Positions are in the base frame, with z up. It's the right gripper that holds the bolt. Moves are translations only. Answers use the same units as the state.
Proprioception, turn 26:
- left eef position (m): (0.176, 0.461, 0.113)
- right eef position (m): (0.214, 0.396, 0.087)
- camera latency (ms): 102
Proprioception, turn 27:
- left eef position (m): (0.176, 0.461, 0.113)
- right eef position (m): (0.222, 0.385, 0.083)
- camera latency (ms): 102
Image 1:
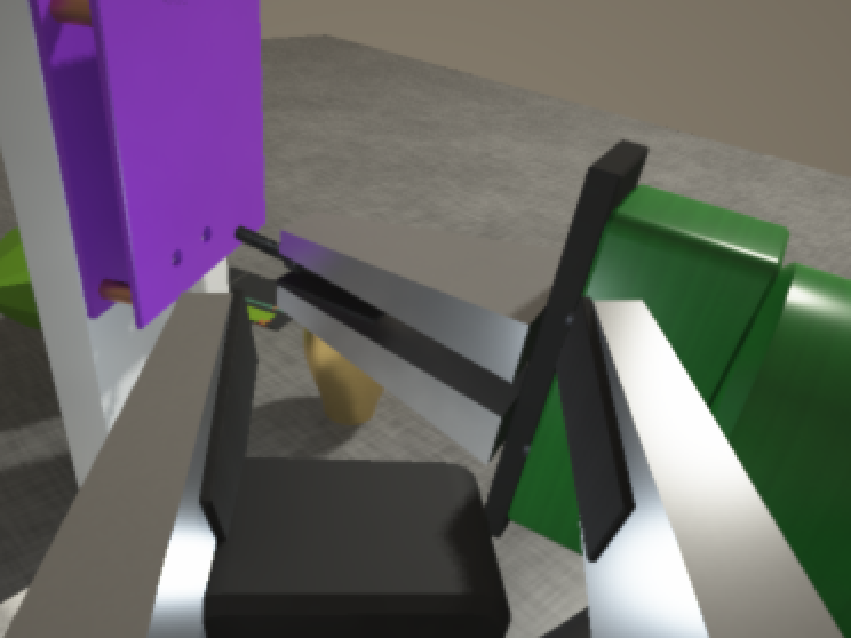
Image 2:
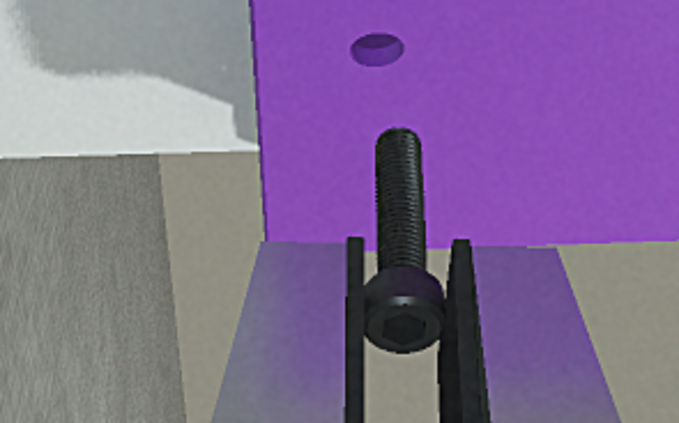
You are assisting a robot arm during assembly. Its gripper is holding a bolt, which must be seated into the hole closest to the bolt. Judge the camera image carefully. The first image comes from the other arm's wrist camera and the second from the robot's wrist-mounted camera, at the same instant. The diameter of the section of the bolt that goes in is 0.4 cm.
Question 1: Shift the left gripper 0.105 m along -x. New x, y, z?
(0.071, 0.461, 0.113)
